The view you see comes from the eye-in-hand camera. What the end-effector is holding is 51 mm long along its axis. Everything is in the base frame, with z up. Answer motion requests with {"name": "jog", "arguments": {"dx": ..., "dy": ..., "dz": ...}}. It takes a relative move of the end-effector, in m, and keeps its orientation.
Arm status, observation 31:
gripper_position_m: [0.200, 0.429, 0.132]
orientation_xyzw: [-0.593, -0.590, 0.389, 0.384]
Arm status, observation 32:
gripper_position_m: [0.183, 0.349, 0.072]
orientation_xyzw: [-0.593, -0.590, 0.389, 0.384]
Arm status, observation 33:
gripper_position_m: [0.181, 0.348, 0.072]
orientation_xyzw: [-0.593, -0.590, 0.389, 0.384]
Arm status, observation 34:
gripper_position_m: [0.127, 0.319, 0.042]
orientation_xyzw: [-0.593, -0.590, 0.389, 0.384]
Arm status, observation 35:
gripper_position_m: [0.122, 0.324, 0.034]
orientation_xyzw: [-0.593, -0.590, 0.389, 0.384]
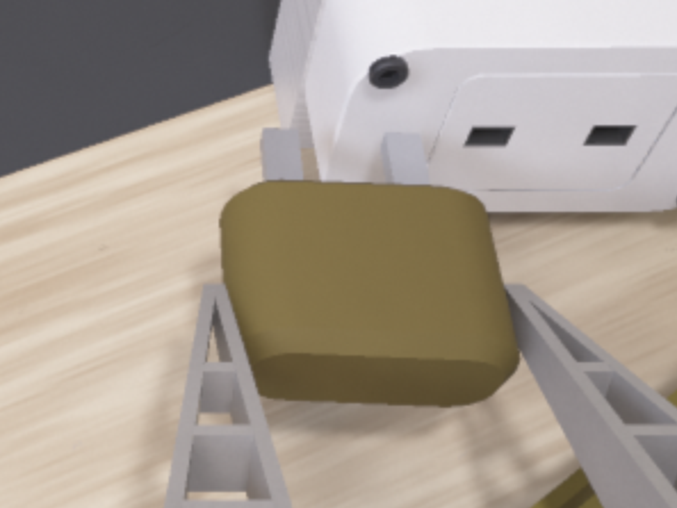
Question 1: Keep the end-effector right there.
{"name": "jog", "arguments": {"dx": 0.000, "dy": 0.000, "dz": 0.000}}

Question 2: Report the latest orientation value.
[-0.593, -0.590, 0.389, 0.384]
